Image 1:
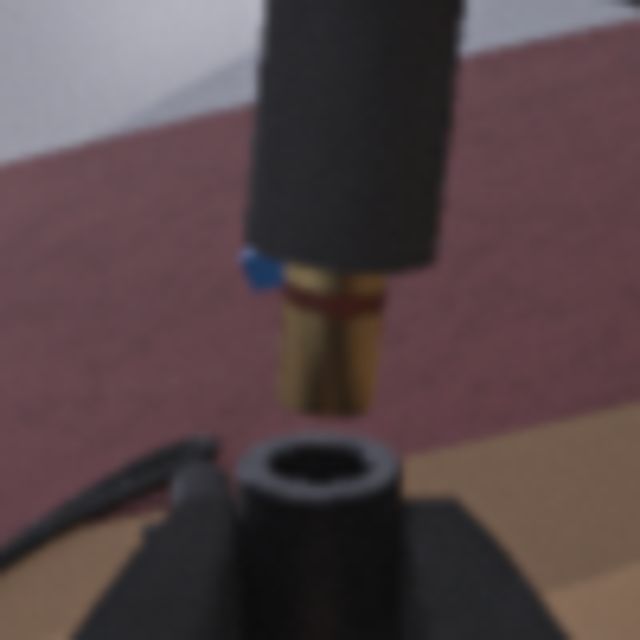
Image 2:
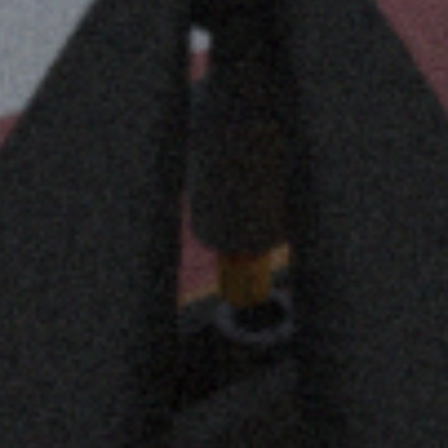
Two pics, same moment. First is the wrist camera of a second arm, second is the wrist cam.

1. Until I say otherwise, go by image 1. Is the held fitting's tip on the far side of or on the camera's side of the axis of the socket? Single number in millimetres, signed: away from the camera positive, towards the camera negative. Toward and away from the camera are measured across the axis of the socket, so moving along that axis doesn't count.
-3.7

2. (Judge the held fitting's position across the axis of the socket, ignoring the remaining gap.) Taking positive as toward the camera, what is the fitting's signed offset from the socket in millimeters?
+3.7 mm

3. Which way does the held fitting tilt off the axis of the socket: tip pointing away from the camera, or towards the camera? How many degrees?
towards, 1°

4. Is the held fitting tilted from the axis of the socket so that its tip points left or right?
left
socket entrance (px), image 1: (320, 461)
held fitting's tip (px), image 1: (324, 401)
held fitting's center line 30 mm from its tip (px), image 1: (359, 59)
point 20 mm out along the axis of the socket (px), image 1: (320, 250)
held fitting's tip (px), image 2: (242, 290)
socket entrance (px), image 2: (260, 312)
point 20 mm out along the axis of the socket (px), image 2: (250, 215)
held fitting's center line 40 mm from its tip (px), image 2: (242, 76)
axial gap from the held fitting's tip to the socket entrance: 7.3 mm
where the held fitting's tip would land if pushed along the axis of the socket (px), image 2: (246, 324)
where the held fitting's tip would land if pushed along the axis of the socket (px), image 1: (324, 478)

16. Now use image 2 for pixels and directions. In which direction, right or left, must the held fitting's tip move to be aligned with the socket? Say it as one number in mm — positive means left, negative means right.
-2.5

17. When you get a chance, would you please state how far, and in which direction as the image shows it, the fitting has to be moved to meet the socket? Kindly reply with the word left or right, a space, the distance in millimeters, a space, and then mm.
right 2.5 mm
